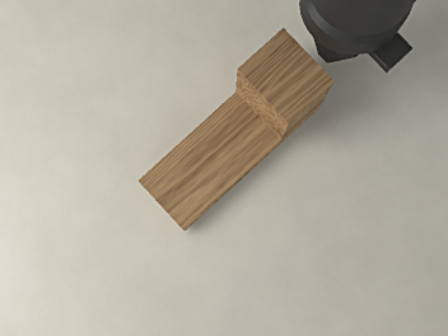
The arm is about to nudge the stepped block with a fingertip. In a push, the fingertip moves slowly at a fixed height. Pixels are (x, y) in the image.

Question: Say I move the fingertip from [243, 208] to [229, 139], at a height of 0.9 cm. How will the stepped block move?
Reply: It slides, and turns clockwise by about 30° (seen from above).

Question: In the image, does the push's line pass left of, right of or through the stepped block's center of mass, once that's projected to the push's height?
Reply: Left of it
